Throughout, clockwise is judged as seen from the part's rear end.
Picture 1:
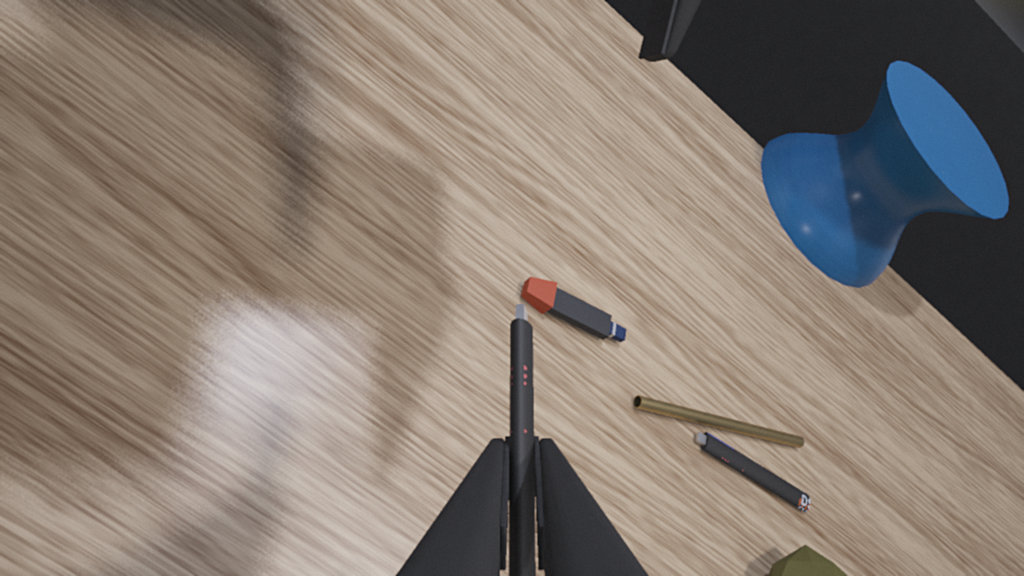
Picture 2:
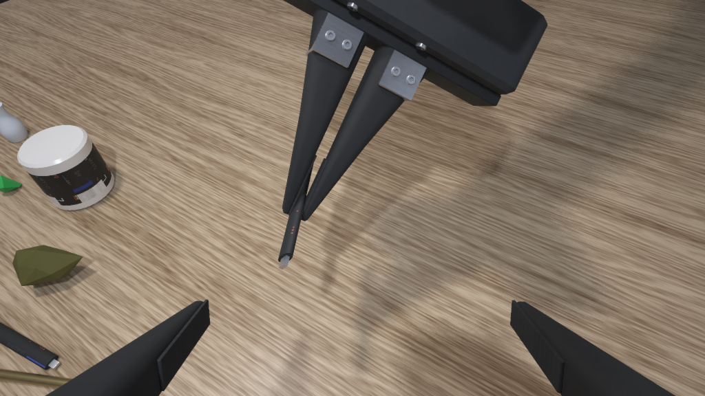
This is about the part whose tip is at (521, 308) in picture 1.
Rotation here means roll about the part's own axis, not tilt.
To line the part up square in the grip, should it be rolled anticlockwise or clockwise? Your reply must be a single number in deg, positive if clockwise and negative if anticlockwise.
9.8
